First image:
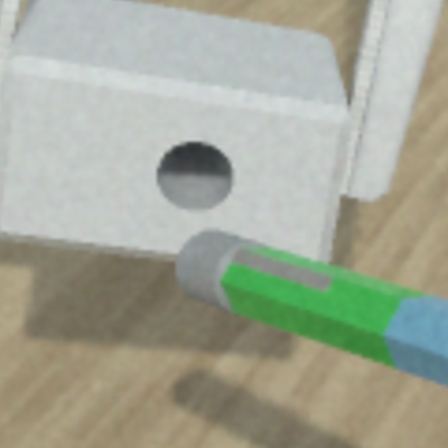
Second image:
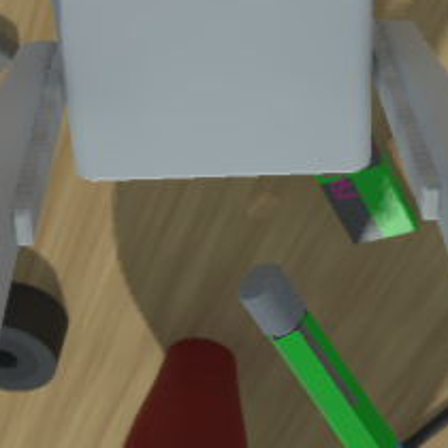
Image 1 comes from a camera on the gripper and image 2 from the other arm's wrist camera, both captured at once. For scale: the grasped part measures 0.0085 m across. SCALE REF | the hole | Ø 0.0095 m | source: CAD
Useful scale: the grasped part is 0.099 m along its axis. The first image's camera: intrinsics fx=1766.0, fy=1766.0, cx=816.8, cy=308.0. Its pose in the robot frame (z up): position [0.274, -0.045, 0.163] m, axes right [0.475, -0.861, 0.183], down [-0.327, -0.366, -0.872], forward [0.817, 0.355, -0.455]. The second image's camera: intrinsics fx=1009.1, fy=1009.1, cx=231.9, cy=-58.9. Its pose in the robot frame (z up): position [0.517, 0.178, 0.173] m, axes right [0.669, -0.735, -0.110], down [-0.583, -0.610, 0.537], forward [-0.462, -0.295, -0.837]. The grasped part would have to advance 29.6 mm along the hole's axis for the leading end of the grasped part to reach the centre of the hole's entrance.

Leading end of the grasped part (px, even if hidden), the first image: x=204, y=264
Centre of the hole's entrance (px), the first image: x=195, y=176
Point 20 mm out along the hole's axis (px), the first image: x=195, y=228
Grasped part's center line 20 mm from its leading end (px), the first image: x=306, y=297
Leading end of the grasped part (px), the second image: x=256, y=276
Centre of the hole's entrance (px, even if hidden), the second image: x=241, y=134
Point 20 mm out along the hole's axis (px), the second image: x=247, y=235
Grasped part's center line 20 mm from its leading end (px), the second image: x=318, y=367
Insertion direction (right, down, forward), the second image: [-0.05, -0.90, -0.43]
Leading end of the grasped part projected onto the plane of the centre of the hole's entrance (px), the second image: x=248, y=130
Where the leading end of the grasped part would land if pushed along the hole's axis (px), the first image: x=203, y=183

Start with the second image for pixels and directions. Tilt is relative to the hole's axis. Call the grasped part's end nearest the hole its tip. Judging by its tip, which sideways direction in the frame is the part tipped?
Left

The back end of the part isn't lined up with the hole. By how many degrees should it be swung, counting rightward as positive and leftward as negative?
-30°

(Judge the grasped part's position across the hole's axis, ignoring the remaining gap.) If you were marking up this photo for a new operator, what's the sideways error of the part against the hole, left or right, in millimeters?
Right, 1.1 mm

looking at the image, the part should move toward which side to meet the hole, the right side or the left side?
the left side

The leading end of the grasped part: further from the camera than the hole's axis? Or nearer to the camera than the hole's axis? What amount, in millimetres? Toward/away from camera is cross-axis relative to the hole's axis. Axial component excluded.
Further, 0.7 mm

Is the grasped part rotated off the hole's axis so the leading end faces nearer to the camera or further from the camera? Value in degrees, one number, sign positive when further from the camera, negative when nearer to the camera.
14

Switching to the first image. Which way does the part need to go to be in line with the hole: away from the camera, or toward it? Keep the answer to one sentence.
It needs to go toward the camera.

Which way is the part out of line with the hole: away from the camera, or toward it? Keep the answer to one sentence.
It is out of line away from the camera.
